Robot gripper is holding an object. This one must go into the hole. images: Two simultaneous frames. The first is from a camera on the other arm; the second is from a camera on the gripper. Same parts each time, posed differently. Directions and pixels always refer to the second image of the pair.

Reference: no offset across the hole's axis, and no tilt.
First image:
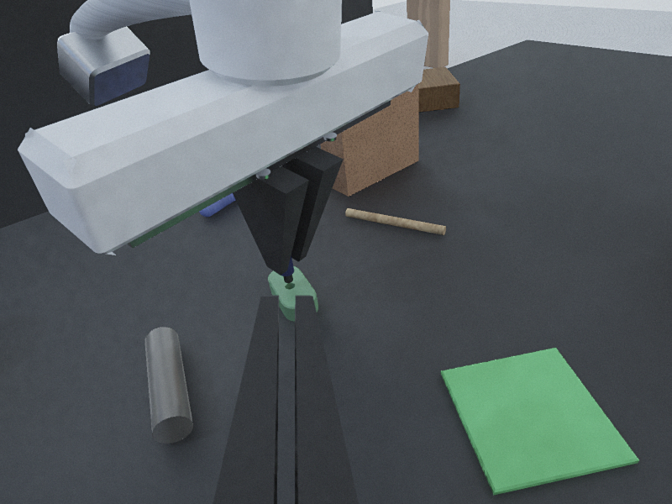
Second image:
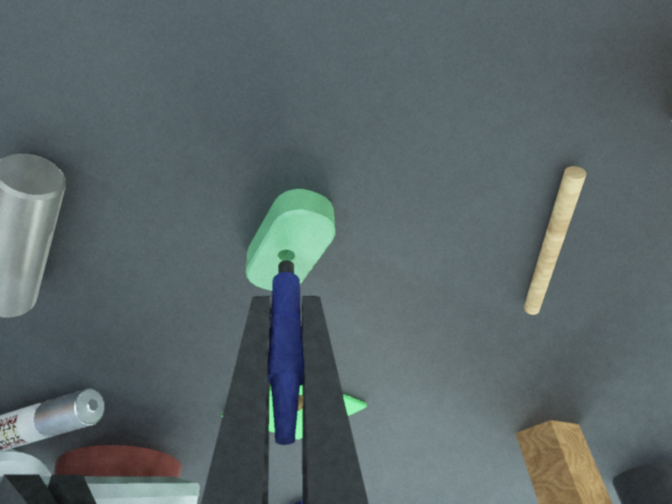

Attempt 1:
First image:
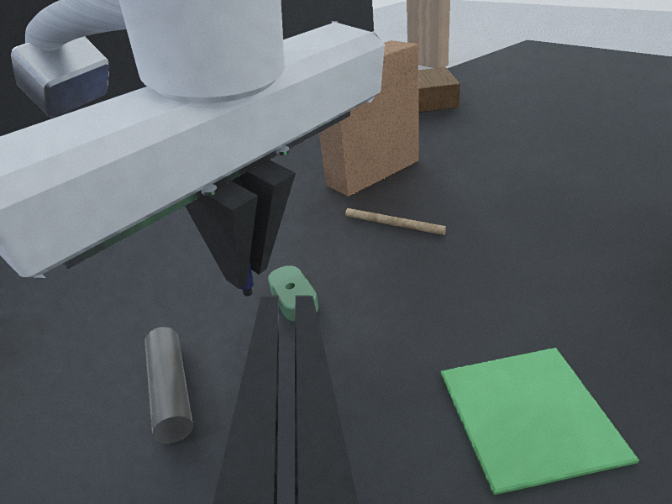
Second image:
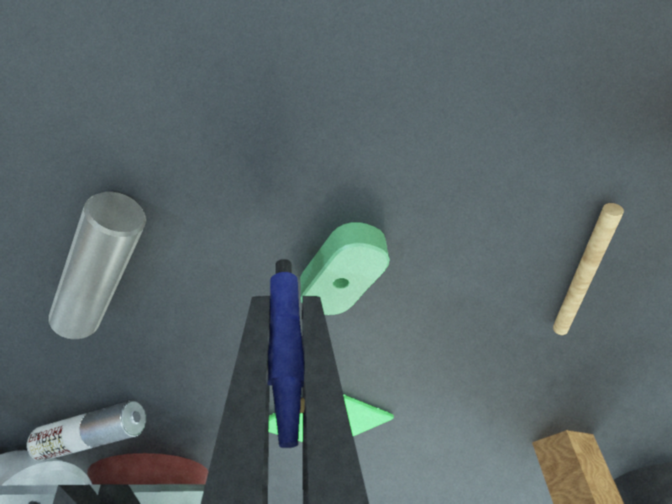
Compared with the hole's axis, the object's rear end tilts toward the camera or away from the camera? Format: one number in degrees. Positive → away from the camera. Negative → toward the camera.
4

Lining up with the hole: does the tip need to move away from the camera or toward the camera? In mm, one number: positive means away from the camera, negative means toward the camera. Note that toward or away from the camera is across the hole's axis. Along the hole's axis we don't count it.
12.1
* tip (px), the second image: [283, 263]
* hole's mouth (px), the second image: [341, 283]
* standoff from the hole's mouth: 2.2 mm

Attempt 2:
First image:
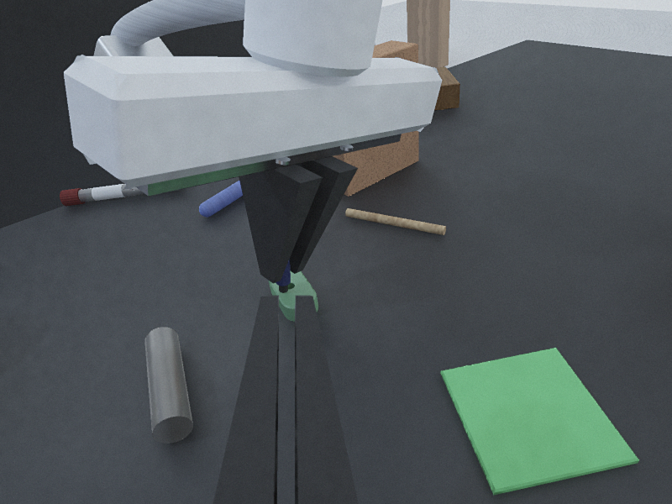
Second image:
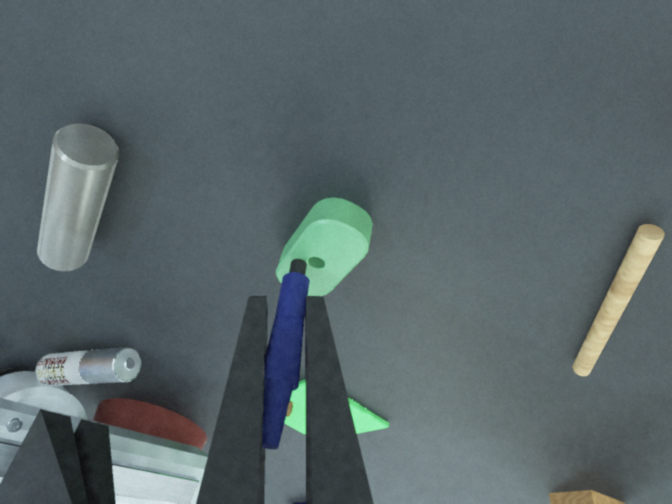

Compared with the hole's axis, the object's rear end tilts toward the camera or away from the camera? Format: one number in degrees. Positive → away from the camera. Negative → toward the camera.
4

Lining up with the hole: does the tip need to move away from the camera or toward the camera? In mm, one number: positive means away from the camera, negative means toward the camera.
-1.1
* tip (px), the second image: [298, 263]
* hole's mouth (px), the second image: [316, 263]
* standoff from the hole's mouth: 0.8 mm

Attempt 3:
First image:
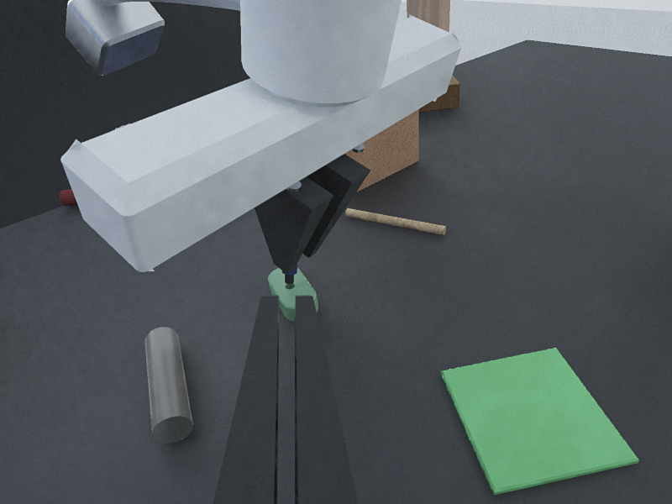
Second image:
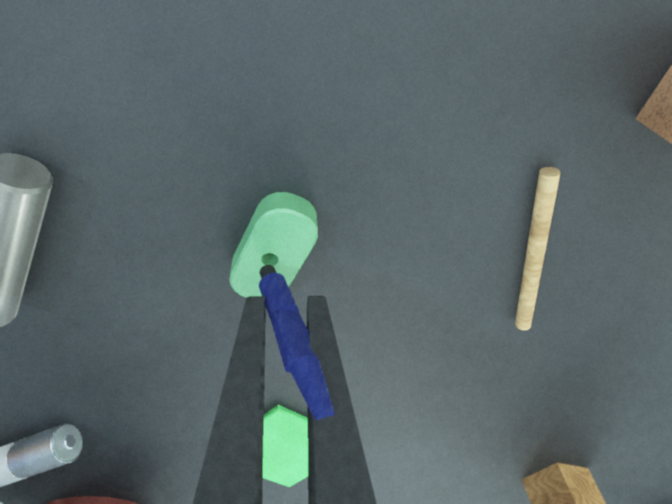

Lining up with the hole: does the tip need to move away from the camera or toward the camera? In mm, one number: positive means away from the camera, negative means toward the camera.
-1.0
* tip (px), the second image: [267, 270]
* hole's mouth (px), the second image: [269, 260]
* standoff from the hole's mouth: 3.1 mm

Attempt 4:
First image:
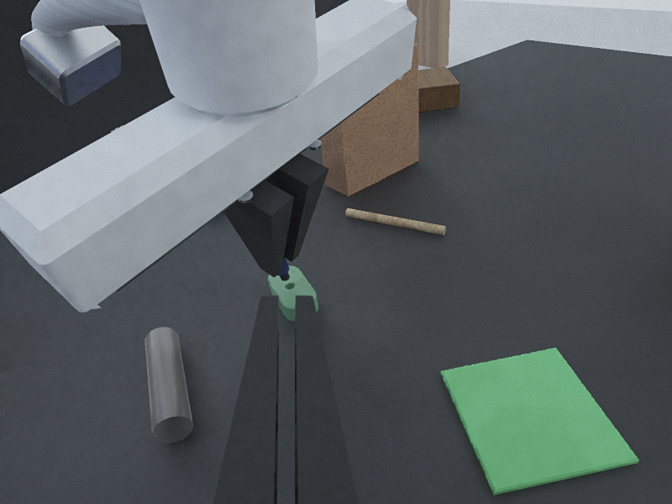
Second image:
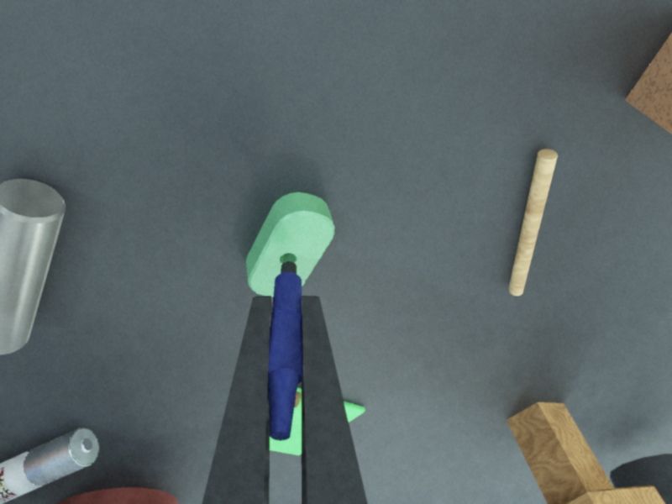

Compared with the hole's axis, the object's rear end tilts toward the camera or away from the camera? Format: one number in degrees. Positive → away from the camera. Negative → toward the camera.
-1

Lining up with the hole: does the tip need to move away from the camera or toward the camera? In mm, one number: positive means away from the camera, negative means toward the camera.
1.7
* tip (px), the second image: [289, 266]
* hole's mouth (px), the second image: [288, 259]
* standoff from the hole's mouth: 4.3 mm
